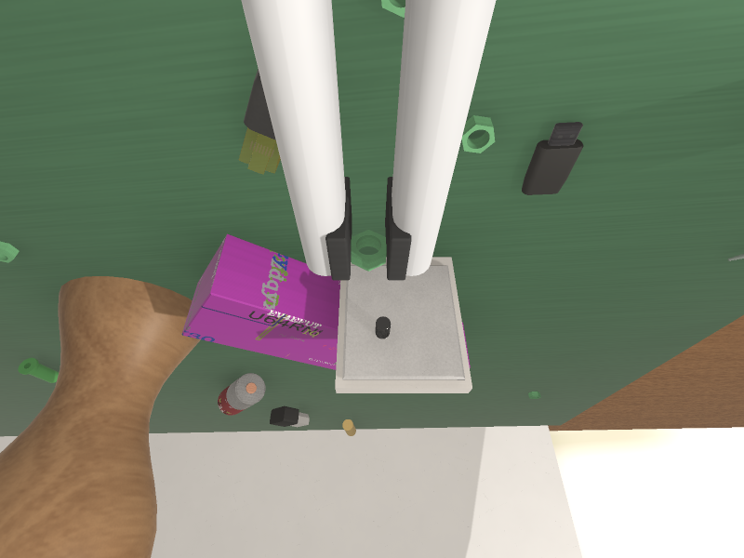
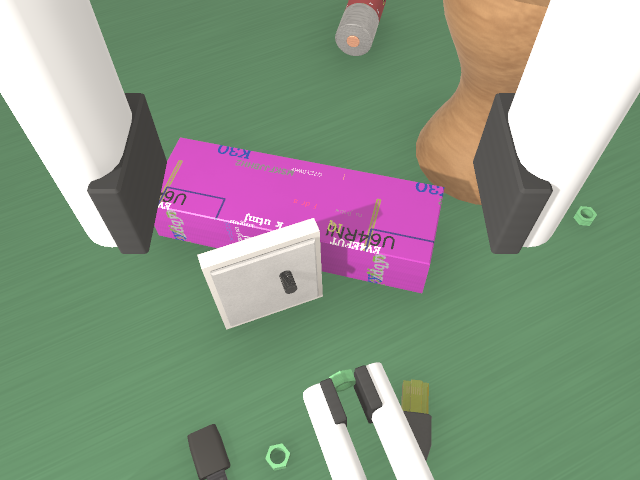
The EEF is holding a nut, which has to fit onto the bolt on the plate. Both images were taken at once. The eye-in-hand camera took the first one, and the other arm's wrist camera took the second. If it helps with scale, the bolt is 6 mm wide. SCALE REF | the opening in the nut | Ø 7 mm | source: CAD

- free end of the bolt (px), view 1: (383, 322)
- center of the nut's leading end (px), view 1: (368, 256)
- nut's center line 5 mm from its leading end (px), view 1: (368, 245)
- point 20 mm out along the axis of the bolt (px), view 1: (385, 296)
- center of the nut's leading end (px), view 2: (339, 374)
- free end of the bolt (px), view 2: (291, 290)
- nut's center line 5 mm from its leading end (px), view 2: (344, 386)
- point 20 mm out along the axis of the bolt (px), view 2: (306, 329)
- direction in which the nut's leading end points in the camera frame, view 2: [-0.34, -0.79, 0.51]
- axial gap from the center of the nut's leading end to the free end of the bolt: 44.1 mm
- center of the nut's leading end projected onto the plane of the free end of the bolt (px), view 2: (303, 285)
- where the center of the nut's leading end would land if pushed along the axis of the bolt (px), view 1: (368, 323)
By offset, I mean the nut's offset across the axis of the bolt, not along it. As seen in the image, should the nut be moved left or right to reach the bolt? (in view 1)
Right
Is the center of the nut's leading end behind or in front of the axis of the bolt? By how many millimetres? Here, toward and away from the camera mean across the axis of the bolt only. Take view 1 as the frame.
in front, 0.8 mm
